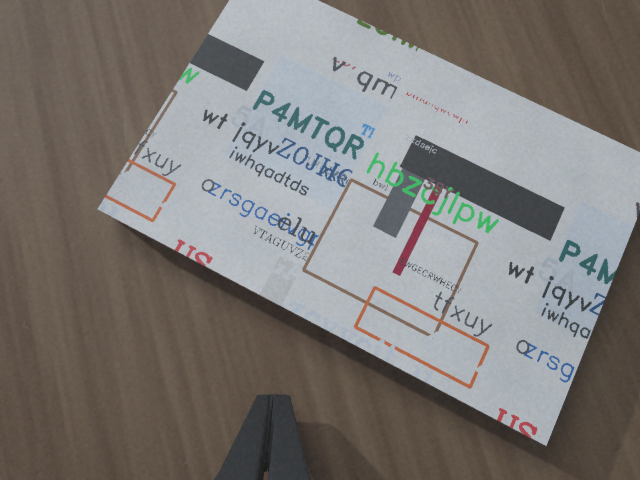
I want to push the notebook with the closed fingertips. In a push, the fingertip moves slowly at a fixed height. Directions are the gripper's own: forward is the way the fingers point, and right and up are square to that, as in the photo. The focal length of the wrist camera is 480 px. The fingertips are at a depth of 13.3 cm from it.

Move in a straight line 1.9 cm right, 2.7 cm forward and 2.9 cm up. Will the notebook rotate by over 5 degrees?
No

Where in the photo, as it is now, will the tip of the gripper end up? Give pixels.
[343, 257]

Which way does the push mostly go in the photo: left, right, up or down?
up

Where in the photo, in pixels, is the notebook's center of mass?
[381, 190]
